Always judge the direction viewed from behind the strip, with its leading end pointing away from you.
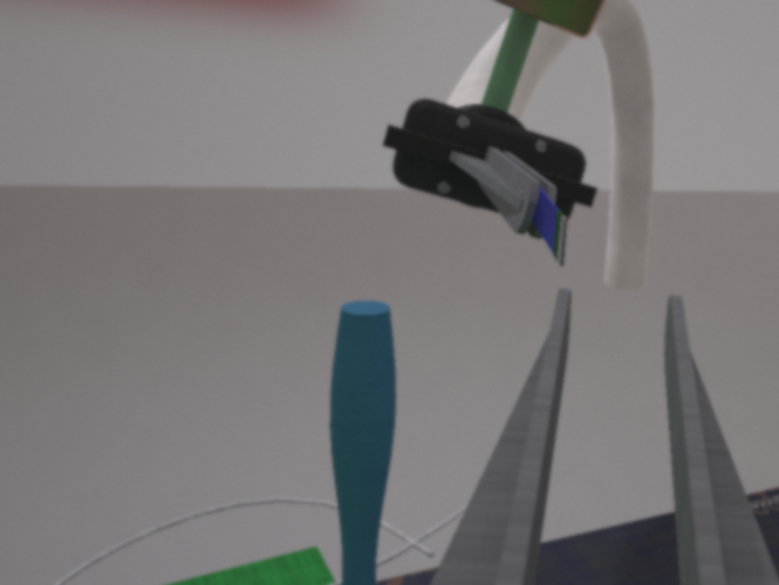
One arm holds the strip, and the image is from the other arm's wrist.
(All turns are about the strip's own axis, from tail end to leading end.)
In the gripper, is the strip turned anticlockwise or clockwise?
Clockwise
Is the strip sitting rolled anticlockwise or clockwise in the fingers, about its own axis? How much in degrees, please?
Clockwise, 13°
